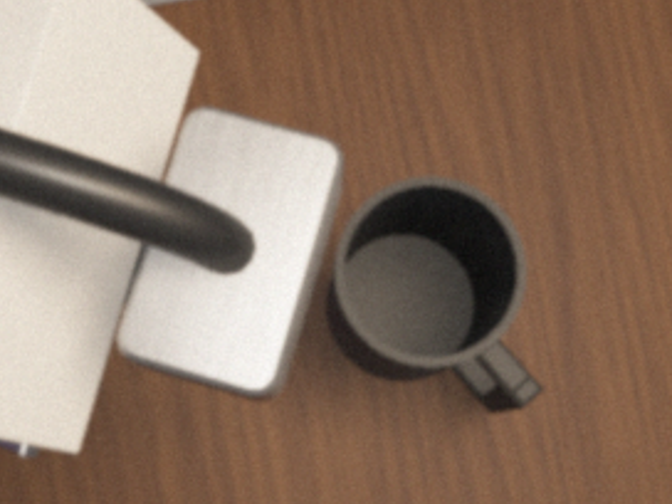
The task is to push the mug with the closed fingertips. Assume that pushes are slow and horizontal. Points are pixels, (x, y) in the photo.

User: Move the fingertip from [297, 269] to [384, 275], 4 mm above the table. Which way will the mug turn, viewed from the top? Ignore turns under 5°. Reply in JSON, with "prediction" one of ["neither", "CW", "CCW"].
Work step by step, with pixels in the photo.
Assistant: In the photo, it goes mostly right.
The center of mass is at [422, 303]. Projected to the push's height, it's at [411, 314].
The push's line passes above the center of mass.
Pushing right, above the center of mass, turns it clockwise.
Answer: {"prediction": "CW"}
